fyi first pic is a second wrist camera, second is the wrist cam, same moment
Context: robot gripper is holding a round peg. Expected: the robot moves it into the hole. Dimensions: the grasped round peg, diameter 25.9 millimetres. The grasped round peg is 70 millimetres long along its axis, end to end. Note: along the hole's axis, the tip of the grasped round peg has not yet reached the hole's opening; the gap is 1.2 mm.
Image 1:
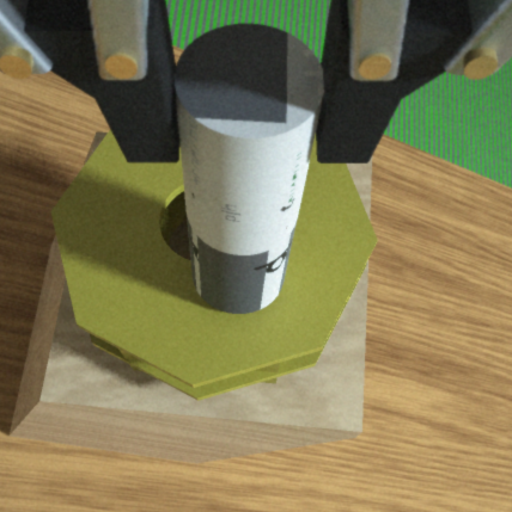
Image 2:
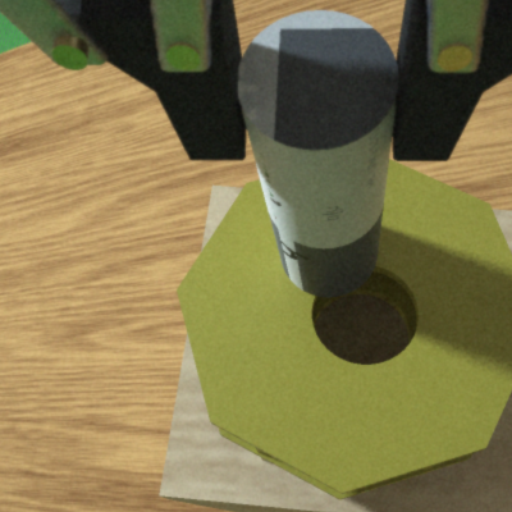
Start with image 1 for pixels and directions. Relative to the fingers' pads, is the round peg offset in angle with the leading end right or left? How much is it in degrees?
Left, 2 degrees
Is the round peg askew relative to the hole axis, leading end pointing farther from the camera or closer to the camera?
Closer
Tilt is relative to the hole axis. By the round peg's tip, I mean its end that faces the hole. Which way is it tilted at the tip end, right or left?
left
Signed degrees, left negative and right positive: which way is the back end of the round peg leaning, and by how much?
+3°
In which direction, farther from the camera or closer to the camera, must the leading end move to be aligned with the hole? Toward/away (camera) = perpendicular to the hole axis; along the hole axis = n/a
Farther
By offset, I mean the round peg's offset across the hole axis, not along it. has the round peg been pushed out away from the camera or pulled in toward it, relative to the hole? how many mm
pulled in toward the camera, 18.1 mm
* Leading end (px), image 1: (238, 272)
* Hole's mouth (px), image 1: (206, 219)
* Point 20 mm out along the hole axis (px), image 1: (201, 181)
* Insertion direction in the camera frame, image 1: [0.00, 0.31, 0.95]
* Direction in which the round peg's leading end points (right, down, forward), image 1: [-0.04, 0.38, 0.93]
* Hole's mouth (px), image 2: (365, 313)
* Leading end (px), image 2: (329, 251)
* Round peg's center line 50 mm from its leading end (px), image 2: (322, 147)
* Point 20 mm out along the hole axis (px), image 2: (371, 281)
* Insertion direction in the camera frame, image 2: [0.00, 0.31, 0.95]
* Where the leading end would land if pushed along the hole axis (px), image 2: (328, 253)
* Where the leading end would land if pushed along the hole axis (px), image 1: (238, 273)
